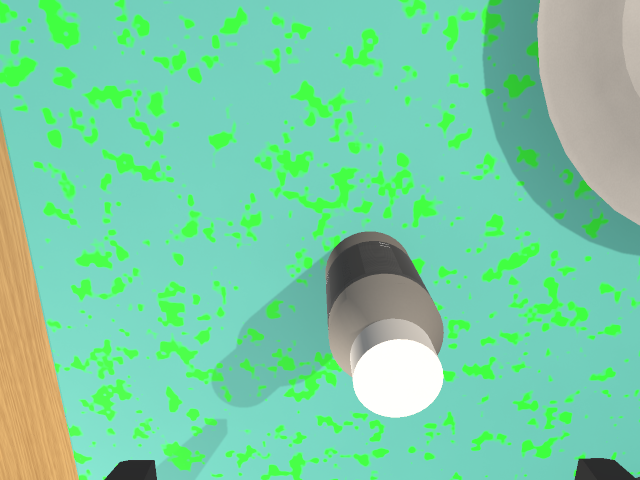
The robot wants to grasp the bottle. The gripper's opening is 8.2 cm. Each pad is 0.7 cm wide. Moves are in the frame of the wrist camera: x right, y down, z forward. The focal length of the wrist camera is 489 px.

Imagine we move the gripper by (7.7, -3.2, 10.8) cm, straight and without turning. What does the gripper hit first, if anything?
The bottle

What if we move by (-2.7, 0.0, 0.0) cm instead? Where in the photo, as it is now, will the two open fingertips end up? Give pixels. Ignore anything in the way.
(14, 471) and (436, 470)

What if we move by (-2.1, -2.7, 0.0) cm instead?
(49, 332) and (470, 332)

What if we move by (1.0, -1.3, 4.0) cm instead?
(240, 356) and (537, 356)
